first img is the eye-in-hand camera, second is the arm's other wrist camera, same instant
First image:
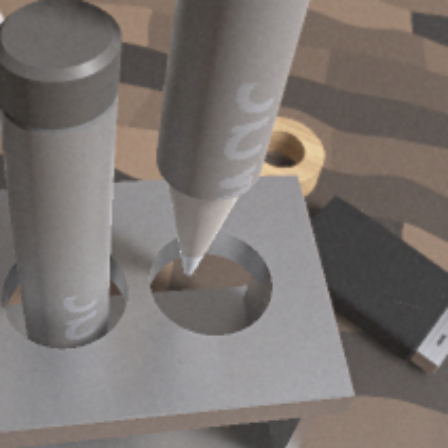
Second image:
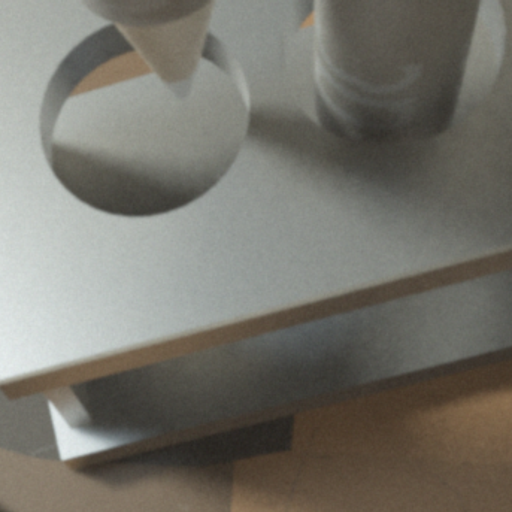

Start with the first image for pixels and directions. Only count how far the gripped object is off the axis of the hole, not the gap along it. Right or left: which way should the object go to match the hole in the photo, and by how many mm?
Right, 4 mm
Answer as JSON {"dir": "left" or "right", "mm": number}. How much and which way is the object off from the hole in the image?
{"dir": "left", "mm": 4}
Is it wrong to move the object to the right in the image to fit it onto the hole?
No
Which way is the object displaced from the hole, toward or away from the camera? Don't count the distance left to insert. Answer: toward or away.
toward
